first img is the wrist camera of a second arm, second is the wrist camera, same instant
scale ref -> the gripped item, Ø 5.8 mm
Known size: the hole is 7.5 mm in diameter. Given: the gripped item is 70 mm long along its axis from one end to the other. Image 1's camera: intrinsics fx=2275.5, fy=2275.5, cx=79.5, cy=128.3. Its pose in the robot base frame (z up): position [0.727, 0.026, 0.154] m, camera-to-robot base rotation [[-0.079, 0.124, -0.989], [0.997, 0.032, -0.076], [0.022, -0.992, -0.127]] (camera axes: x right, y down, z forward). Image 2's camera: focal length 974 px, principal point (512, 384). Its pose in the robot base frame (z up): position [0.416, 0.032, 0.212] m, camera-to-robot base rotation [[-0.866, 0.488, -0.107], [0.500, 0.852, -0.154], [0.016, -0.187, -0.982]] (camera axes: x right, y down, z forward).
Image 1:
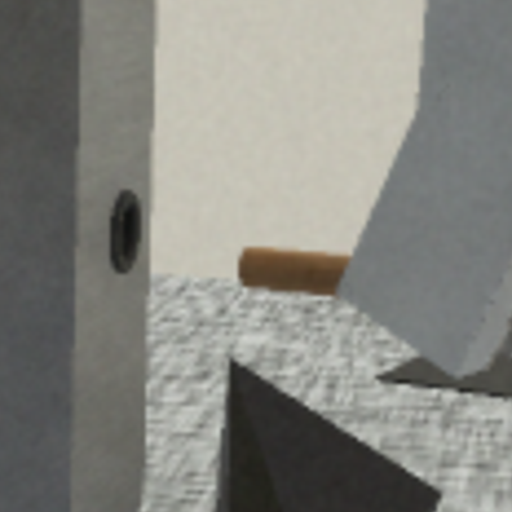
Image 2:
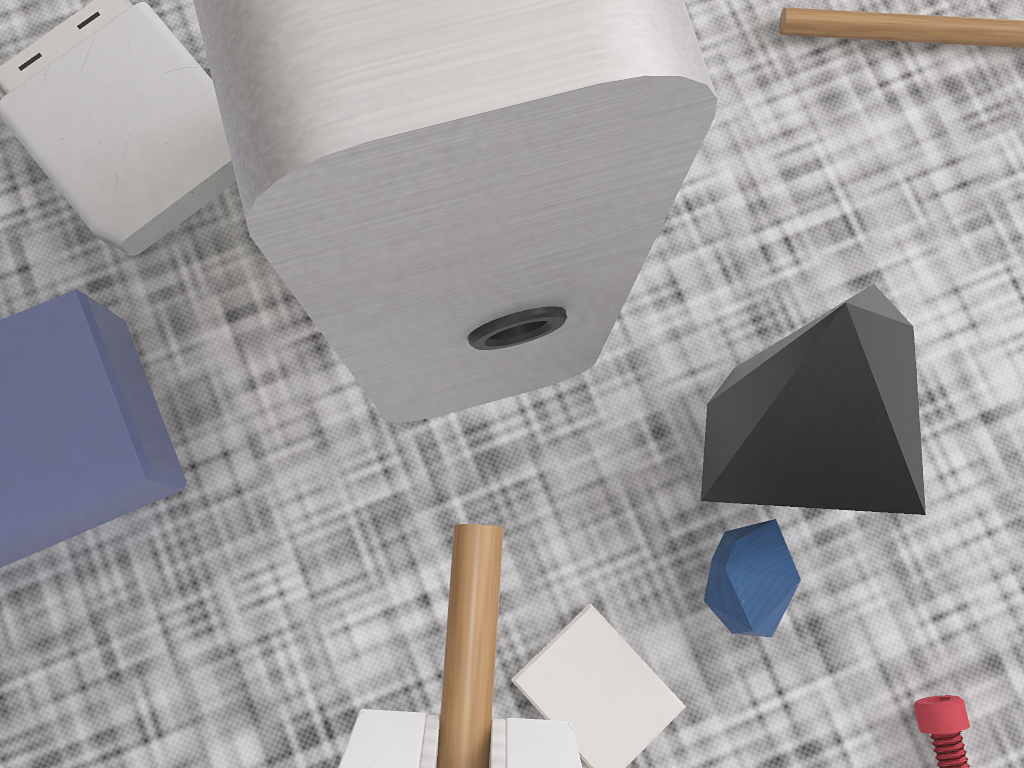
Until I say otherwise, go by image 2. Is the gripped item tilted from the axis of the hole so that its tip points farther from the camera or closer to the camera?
farther

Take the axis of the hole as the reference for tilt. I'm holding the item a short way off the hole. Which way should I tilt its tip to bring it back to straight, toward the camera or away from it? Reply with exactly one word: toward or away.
toward

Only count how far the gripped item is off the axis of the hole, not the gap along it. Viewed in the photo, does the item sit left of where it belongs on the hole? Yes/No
Yes

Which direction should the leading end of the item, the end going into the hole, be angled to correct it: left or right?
left

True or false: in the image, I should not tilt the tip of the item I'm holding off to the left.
False
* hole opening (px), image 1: (129, 232)
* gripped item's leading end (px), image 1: (249, 267)
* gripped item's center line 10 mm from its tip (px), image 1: (310, 272)
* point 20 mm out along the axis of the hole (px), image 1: (262, 242)
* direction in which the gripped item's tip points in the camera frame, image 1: [-0.79, -0.04, 0.61]
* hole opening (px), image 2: (519, 333)
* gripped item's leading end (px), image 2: (478, 527)
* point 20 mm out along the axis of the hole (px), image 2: (565, 494)
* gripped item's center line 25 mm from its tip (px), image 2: (463, 751)
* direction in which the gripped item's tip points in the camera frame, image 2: [0.06, -0.97, 0.24]
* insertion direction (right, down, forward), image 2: [-0.27, -0.95, 0.18]
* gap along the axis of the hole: 21 mm
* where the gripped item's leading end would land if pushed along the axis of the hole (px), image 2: (433, 359)
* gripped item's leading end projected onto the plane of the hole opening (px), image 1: (106, 255)
